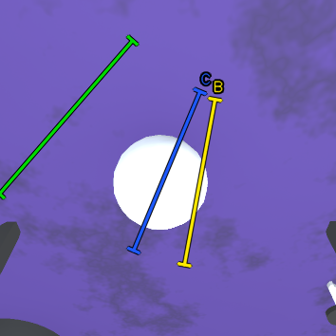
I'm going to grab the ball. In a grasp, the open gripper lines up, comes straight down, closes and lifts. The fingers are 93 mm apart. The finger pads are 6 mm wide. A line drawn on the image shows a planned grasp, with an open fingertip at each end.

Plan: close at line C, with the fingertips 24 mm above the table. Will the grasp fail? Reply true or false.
false
